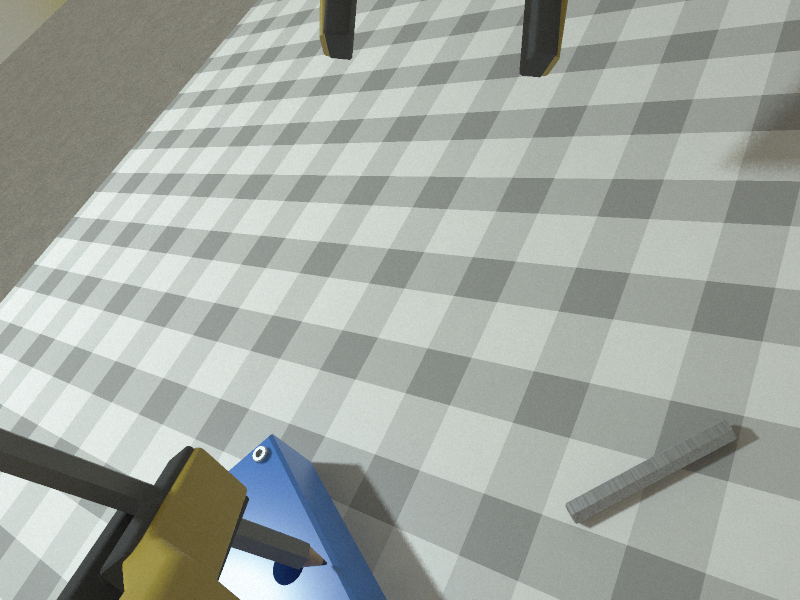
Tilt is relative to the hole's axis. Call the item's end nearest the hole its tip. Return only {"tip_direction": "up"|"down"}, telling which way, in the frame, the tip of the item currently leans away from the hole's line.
{"tip_direction": "up"}
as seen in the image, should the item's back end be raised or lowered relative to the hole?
it should be raised.
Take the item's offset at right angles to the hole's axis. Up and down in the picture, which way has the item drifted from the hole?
Up
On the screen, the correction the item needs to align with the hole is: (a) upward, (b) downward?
(b) downward
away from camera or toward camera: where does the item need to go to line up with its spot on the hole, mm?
away from camera, 11.9 mm
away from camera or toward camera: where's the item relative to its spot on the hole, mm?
toward camera, 11.9 mm
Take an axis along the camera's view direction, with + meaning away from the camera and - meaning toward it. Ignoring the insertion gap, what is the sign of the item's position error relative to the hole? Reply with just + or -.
-
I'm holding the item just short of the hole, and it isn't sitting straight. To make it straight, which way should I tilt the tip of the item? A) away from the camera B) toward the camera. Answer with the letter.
A
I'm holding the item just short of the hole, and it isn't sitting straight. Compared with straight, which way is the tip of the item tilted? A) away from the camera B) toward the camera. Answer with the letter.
B
